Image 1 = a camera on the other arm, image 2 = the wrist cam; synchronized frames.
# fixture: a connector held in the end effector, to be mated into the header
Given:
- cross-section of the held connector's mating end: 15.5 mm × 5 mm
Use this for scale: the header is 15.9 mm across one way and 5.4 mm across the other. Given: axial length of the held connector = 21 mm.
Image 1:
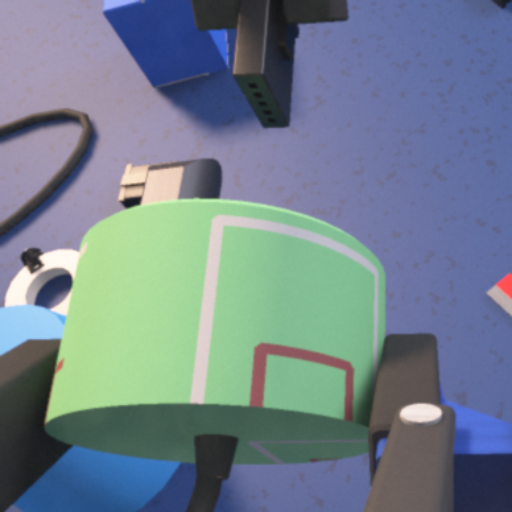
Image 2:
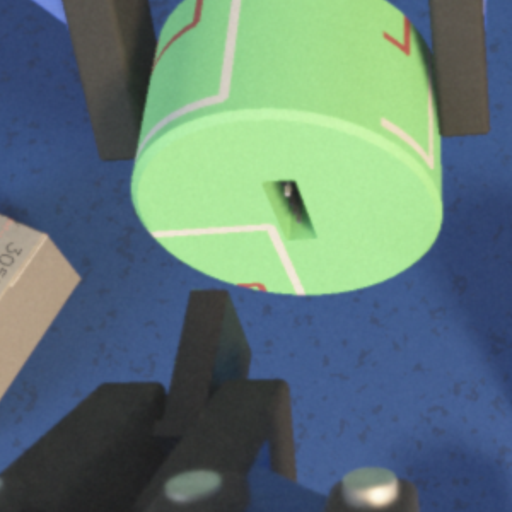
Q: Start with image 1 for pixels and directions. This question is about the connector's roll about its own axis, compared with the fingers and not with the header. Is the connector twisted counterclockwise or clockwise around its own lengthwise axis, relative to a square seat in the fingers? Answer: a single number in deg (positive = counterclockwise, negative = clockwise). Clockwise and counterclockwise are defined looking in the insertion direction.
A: 0
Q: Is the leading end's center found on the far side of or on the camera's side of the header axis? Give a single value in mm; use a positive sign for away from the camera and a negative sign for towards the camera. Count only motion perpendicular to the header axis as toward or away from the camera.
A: -11
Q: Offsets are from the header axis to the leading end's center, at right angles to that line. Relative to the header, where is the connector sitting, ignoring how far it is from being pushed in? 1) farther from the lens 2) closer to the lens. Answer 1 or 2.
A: 2
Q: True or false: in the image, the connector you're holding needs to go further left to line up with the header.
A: True
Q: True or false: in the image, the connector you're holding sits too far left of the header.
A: False
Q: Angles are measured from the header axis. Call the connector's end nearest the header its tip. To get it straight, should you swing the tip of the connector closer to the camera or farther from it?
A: closer
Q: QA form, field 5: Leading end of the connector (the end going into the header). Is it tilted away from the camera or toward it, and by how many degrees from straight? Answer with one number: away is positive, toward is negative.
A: 6°
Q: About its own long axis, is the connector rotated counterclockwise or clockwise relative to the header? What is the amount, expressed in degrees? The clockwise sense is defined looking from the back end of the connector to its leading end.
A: 4 deg clockwise
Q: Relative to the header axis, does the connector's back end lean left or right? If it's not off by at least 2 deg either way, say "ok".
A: ok
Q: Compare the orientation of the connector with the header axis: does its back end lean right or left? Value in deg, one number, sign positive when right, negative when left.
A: -1
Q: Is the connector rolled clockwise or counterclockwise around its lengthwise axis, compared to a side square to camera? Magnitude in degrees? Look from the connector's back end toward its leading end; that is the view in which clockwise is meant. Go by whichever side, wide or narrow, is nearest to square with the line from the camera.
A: 20 deg clockwise
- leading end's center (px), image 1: (262, 103)
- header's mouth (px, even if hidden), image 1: (234, 266)
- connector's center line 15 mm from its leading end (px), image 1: (269, 27)
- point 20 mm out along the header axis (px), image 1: (244, 164)
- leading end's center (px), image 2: (223, 322)
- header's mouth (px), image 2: (290, 211)
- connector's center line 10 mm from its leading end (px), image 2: (211, 386)
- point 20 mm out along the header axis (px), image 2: (282, 321)
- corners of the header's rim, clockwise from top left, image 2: (260, 181), (295, 179), (318, 238), (286, 240)
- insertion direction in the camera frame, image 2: [-0.02, -0.89, 0.46]
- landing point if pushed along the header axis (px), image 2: (240, 174)
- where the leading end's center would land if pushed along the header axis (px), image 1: (250, 237)
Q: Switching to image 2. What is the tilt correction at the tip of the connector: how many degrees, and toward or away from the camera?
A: 5° toward the camera
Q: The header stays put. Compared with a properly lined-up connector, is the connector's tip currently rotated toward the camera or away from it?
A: The tip is rotated 5° away from the camera.
